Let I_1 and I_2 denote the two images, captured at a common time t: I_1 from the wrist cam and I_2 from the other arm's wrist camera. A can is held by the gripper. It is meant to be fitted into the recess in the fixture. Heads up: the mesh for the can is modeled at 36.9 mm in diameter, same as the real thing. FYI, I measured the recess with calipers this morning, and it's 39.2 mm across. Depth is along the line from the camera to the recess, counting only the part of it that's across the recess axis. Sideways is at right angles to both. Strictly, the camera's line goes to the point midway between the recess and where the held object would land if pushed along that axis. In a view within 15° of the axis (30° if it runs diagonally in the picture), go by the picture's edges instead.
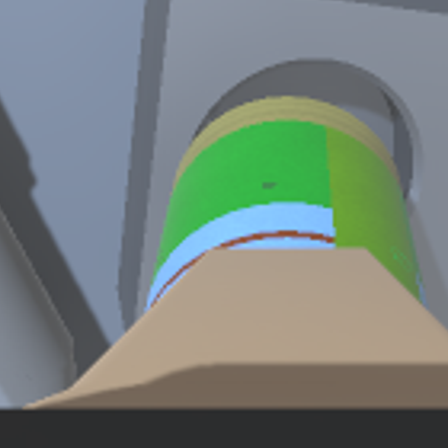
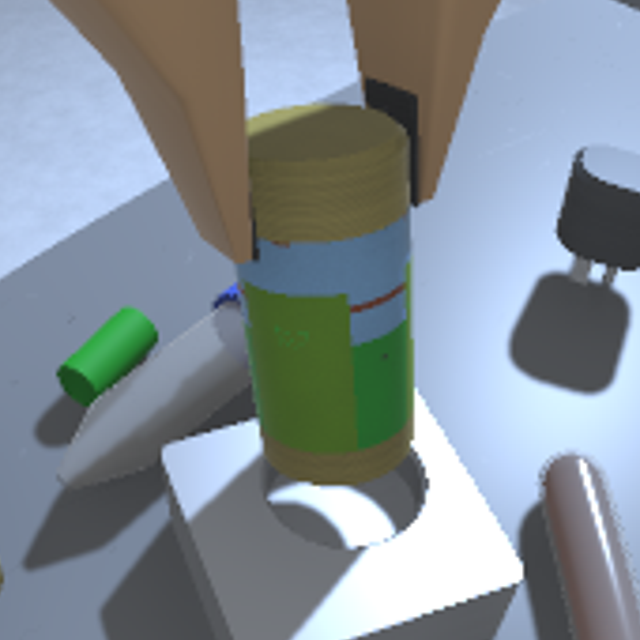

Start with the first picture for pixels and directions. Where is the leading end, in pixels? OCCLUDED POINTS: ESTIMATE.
[287, 204]

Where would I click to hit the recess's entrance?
[305, 182]

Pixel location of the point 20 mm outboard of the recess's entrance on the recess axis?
[334, 234]

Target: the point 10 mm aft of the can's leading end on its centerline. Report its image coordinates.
[287, 232]

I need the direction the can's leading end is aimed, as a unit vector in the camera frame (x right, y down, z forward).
[0.00, -0.56, 0.83]

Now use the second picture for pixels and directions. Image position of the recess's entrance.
[345, 478]

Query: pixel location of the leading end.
[337, 441]

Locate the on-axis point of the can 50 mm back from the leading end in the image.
[323, 260]

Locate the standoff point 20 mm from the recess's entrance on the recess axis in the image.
[351, 425]

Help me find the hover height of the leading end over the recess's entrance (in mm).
8.7 mm

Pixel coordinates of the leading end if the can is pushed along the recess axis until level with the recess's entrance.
[335, 464]

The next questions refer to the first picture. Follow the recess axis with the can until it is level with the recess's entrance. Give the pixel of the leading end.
[276, 182]

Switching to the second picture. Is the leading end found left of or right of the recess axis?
left

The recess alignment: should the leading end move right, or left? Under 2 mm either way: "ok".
right

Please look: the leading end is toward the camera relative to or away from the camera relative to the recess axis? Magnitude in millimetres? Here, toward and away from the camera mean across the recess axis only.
away, 4.2 mm

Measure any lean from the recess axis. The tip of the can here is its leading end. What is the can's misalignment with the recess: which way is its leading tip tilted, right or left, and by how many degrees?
Right, 8 degrees

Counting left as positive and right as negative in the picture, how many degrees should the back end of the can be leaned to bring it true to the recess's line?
-8°

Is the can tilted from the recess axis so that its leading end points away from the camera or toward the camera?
toward

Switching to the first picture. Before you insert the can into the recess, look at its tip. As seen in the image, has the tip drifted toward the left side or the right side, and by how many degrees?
The right side, 11 degrees

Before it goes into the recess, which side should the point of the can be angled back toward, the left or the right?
It should be angled back toward the left.
